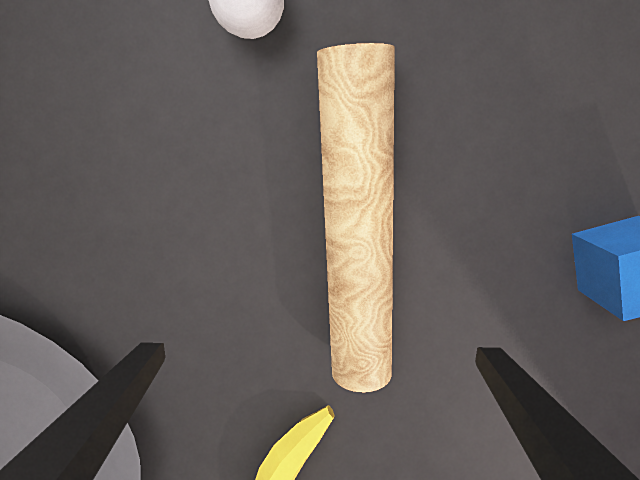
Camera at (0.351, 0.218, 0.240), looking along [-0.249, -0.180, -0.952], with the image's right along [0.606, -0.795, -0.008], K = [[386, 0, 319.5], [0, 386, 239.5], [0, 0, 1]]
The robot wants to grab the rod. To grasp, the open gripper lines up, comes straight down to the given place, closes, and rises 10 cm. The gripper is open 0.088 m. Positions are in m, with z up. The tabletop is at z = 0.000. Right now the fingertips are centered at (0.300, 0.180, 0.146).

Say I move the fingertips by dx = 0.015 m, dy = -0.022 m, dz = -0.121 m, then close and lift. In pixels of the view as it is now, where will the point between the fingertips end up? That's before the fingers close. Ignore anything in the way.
(367, 232)

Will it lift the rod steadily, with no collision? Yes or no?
Yes

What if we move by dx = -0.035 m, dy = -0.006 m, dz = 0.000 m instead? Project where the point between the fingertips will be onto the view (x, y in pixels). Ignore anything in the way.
(268, 439)

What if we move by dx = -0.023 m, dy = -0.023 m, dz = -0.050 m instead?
(330, 349)
